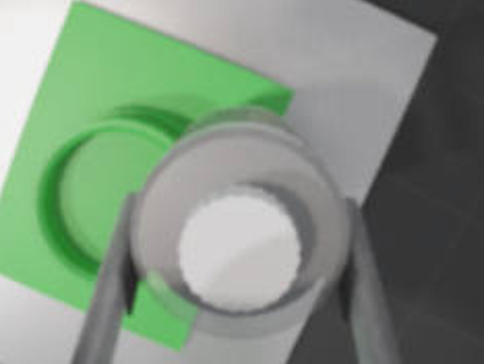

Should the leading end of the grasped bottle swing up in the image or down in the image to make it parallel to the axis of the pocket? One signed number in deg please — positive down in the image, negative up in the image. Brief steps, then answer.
Leading end at (241, 176)
50 mm back along its center line: (240, 207)
If it were straight, that would be at (240, 207)
The difference has a component of 0.0 px up in the image
At about 3.73 px/mm, that's 0.0 / 3.73 = 0.0 mm
Its back end leans asin(0.0 / 50) = 0° that way
Answer: 0

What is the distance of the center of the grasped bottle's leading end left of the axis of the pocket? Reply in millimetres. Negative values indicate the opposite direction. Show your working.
Leading end at (241, 176), pocket at (115, 208)
Gap along the axis ≈ 0.2 mm
Pushed straight in, it lands at (241, 176)
Its miss has a component of 127.3 px right
Scale that way ≈ 2.96 px/mm
Offset = 127.3 / 2.96 = 43.0 mm
Answer: -43.0

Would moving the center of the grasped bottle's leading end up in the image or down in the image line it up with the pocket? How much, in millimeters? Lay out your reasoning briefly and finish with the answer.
Leading end at (241, 176), pocket at (115, 208)
Gap along the axis ≈ 0.2 mm
Pushed straight in, it lands at (241, 176)
Its miss has a component of 31.9 px up in the image
Scale that way ≈ 2.93 px/mm
Offset = 31.9 / 2.93 = 10.9 mm
Answer: Down, 10.9 mm

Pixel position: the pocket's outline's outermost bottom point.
(118, 281)

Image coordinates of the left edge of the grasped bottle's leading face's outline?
(175, 177)

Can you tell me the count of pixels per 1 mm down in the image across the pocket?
2.9

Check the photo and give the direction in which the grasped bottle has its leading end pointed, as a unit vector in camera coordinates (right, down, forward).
[0.00, -0.19, 0.98]
